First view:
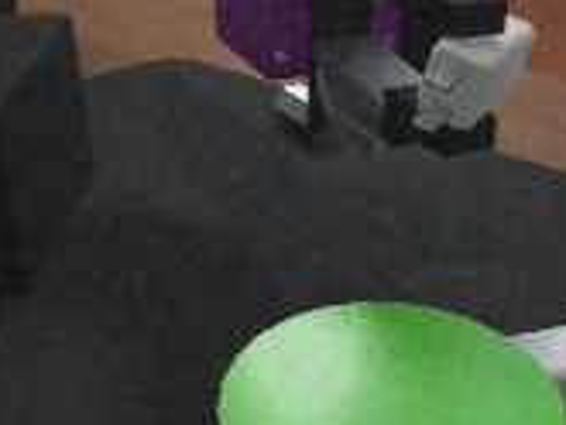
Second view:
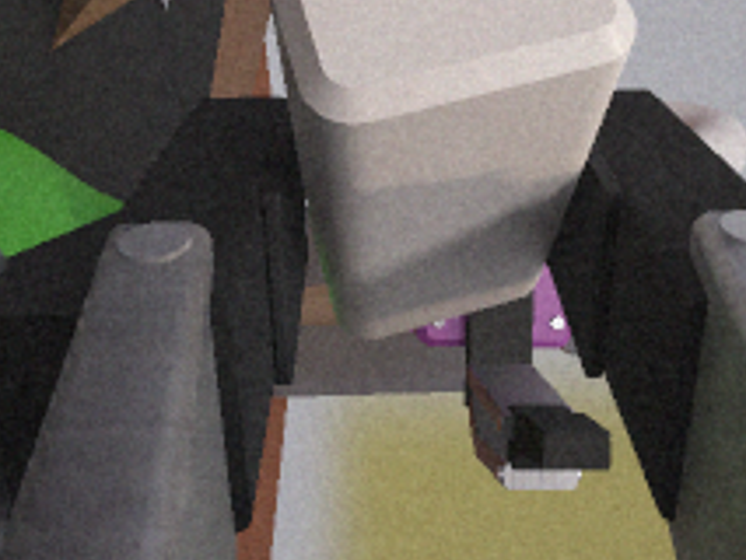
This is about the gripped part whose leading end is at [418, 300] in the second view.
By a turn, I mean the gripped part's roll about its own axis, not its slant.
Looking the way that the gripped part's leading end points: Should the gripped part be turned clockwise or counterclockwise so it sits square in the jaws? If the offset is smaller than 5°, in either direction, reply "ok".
clockwise
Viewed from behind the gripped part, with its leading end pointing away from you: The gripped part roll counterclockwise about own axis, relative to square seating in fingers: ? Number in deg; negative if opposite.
15
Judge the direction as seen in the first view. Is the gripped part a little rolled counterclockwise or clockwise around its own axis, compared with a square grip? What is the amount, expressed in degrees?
clockwise, 15°
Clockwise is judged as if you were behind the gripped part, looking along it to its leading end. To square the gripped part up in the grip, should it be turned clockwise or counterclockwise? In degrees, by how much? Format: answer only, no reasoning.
clockwise, 15°
